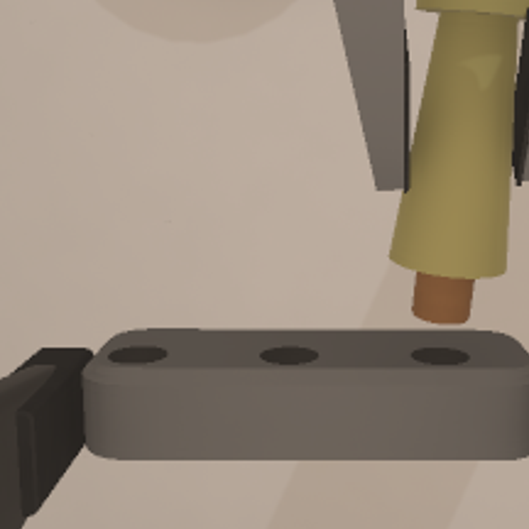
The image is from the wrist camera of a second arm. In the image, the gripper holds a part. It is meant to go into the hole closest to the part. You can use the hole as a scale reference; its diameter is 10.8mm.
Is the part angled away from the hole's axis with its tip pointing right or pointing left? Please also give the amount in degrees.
5.0° left
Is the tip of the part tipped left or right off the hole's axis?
left
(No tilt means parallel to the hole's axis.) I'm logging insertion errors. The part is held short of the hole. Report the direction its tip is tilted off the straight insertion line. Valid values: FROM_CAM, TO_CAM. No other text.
FROM_CAM
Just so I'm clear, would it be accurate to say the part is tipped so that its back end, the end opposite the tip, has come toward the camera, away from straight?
Yes
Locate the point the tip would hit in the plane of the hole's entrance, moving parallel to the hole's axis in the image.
(438, 353)
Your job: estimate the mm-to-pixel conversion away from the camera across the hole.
1.6
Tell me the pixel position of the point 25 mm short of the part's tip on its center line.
(457, 179)
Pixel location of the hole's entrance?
(440, 355)
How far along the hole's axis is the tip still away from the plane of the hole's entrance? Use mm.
7.2 mm
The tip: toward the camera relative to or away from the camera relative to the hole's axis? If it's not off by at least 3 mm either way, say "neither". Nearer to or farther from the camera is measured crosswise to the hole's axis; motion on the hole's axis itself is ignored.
neither
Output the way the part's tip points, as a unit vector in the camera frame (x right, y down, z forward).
[-0.09, 0.96, 0.26]
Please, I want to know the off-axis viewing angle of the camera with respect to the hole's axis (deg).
72.6
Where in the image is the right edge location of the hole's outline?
(469, 357)
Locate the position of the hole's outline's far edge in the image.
(440, 347)
